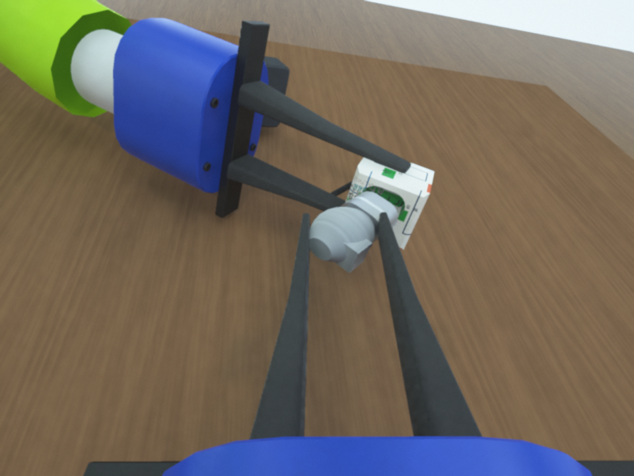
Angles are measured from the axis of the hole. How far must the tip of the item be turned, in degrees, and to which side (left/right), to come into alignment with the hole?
18 degrees, left
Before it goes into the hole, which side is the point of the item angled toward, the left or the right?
It's angled toward the right.
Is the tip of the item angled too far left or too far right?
Too far right
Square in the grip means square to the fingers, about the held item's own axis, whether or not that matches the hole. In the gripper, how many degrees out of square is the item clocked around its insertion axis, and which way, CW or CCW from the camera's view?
21° CW
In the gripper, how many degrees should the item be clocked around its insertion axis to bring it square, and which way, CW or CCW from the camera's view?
21° CCW
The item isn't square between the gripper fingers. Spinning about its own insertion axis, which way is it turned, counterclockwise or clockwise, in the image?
clockwise
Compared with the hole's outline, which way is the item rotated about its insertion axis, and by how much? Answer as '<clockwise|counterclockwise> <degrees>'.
clockwise 4
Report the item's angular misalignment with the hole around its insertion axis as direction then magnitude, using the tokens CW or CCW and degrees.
CW 4
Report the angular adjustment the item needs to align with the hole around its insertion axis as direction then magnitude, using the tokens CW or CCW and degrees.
CCW 4
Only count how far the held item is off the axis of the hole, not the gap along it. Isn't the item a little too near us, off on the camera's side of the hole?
Yes
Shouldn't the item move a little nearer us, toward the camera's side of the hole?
No
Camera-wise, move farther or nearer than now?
Farther
